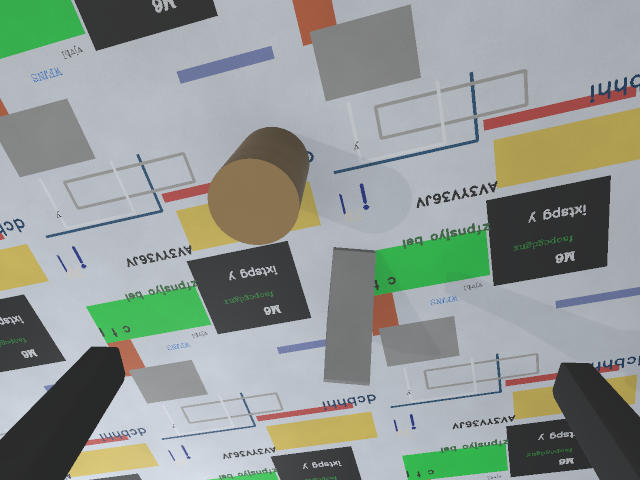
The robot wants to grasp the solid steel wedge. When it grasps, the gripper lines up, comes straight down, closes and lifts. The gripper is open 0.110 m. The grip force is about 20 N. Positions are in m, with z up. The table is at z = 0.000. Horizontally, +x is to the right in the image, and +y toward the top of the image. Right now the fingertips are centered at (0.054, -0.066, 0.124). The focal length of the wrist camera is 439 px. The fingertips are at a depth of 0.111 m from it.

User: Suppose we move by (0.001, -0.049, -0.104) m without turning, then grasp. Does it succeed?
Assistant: Yes.

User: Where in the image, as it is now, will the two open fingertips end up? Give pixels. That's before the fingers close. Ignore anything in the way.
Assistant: (233, 295) and (447, 301)

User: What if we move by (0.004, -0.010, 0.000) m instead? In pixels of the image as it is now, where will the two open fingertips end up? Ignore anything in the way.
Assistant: (144, 390) and (563, 406)
